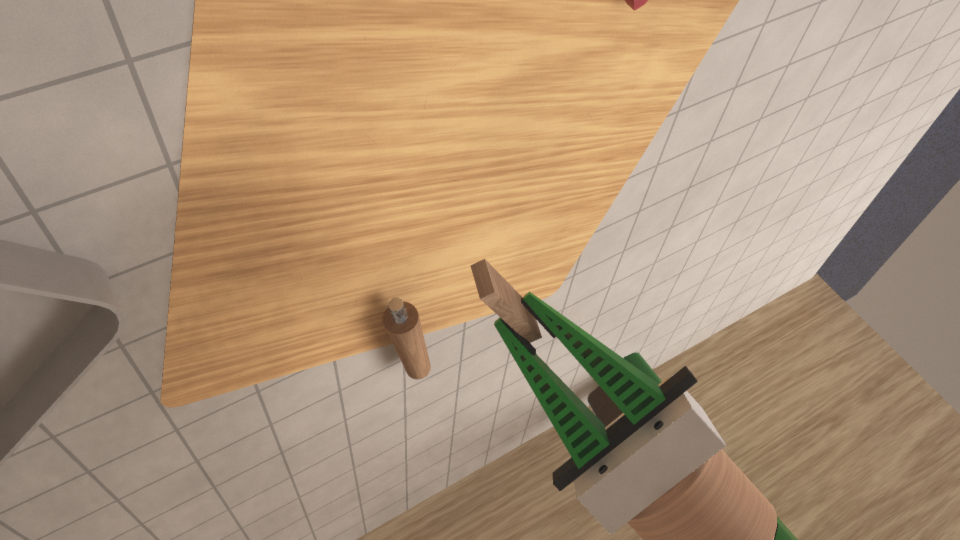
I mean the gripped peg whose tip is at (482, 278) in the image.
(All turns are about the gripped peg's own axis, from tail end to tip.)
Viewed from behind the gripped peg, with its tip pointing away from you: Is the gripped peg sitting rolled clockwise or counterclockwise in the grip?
counterclockwise
